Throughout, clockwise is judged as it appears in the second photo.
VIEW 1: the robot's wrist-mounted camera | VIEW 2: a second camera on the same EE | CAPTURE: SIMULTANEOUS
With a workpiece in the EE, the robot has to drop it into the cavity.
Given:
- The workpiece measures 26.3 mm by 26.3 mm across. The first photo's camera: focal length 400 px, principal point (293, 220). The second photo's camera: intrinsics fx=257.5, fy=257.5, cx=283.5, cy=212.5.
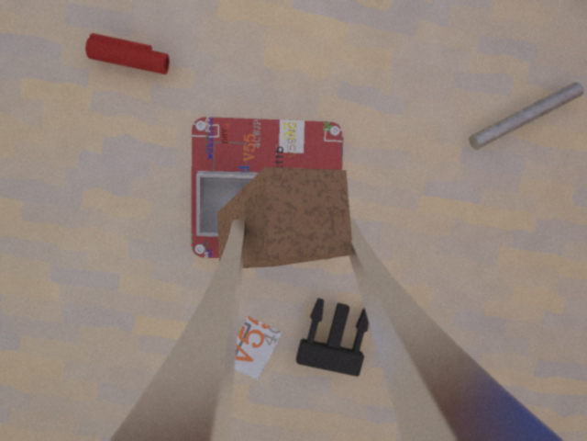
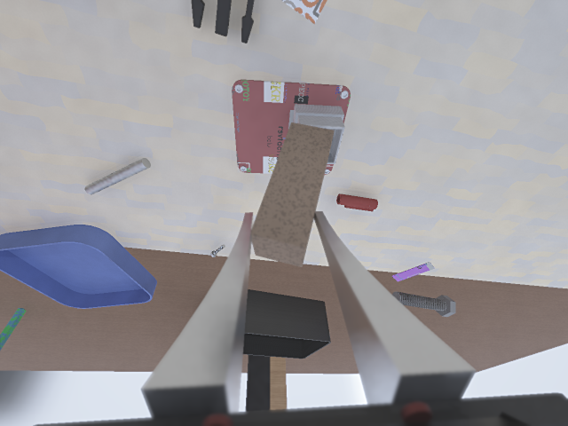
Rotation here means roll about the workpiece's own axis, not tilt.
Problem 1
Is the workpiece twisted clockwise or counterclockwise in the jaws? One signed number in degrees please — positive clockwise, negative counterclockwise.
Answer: -2.4
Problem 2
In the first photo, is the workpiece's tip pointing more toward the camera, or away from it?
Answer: Away
